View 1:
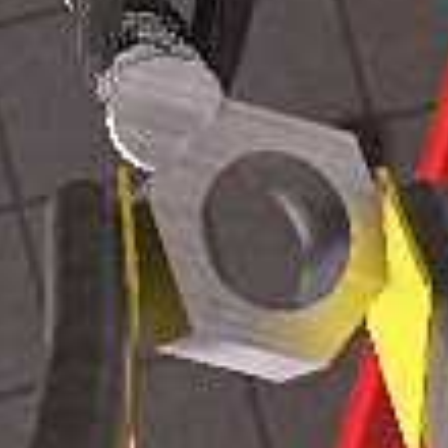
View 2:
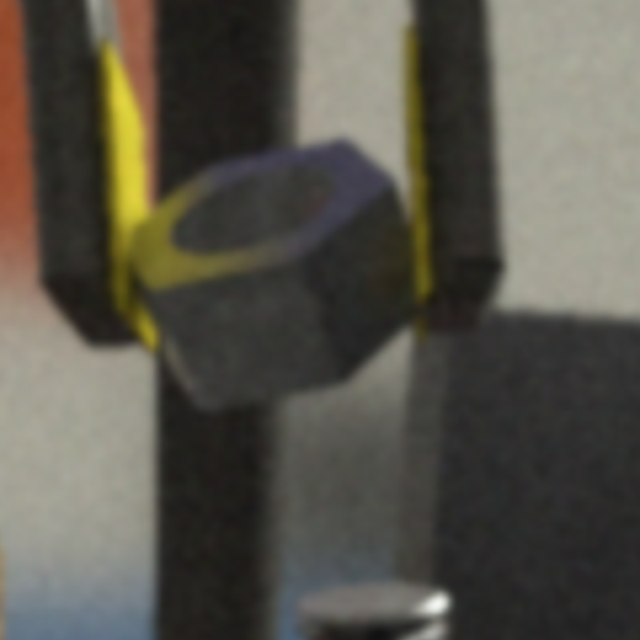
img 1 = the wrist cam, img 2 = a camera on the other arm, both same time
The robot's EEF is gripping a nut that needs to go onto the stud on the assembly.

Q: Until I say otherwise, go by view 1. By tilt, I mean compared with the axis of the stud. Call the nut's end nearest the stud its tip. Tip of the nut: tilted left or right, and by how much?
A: Left by 14°

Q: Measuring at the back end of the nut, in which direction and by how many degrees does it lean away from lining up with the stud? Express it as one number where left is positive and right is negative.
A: -14°

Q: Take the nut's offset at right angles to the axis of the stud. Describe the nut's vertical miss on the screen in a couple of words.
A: Too far down

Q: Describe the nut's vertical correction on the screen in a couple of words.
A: Move it up

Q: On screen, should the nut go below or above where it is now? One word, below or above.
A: above

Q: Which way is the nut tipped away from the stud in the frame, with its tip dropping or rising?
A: dropping

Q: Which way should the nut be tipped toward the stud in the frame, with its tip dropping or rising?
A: rising

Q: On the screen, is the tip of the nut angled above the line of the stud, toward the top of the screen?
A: No

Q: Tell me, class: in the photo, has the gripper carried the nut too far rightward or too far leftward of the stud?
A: It has carried it too far rightward.
